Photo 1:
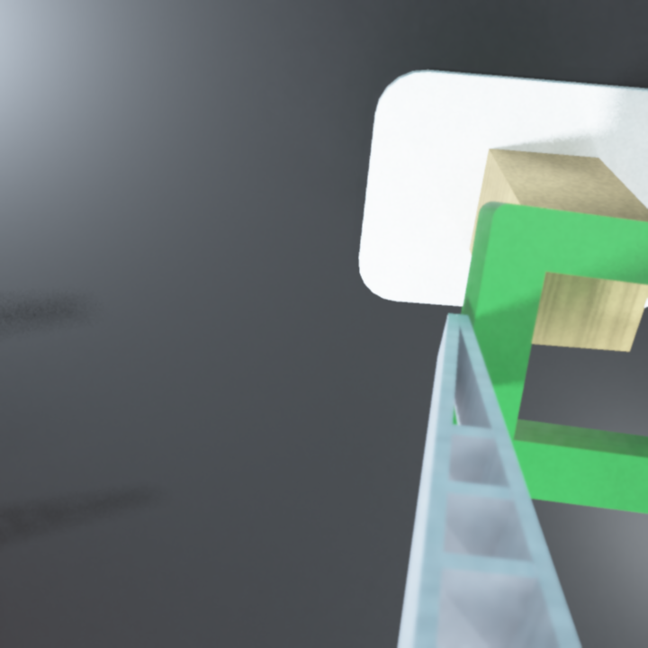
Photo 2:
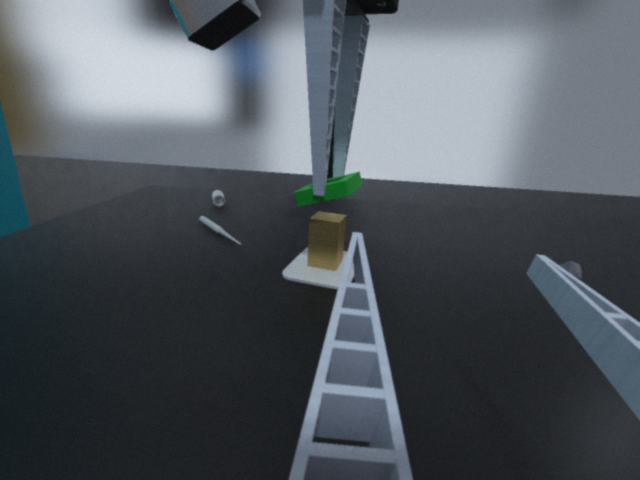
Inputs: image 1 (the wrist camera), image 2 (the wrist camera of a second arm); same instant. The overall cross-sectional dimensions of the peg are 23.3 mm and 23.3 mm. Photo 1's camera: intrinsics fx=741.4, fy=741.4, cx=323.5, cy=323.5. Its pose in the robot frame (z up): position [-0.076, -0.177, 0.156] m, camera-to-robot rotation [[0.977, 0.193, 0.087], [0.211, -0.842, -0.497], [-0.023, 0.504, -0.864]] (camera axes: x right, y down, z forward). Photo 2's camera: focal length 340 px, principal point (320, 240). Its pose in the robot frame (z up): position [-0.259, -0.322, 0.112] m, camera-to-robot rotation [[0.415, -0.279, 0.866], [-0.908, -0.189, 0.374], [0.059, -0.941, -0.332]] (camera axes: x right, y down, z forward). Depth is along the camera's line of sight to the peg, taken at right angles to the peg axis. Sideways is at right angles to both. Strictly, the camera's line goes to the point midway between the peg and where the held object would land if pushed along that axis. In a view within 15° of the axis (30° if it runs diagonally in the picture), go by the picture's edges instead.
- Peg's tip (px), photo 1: (581, 289)
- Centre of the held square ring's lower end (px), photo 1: (589, 351)
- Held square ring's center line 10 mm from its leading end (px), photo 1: (613, 368)
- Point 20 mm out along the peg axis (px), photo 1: (619, 351)
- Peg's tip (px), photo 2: (328, 216)
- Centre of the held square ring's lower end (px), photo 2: (331, 195)
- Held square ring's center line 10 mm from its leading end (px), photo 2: (328, 182)
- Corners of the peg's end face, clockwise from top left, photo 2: (309, 218), (318, 211), (346, 215), (339, 222)
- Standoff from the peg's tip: 18 mm
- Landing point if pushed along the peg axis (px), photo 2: (329, 218)
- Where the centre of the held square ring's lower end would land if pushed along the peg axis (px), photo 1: (560, 296)
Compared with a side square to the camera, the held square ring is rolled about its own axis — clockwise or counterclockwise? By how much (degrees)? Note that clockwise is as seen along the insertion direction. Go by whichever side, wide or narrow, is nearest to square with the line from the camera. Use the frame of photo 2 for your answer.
Clockwise, 20.2°
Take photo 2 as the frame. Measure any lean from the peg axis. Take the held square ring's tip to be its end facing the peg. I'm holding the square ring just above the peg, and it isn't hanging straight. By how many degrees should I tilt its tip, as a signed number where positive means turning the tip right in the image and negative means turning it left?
-18.7°
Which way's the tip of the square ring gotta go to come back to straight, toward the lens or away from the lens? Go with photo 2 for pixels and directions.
Away
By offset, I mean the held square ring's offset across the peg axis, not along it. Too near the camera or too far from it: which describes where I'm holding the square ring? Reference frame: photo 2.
Too near the camera.
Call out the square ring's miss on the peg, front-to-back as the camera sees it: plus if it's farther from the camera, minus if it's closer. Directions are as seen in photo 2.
-4 mm
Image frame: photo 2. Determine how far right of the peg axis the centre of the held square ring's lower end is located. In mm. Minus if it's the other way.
1
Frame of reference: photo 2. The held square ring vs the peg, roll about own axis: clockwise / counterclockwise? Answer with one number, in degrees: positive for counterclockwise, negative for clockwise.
-2.8
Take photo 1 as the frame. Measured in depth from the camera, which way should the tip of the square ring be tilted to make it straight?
Toward the camera
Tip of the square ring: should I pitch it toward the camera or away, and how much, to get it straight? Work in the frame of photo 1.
Toward, 15.8°
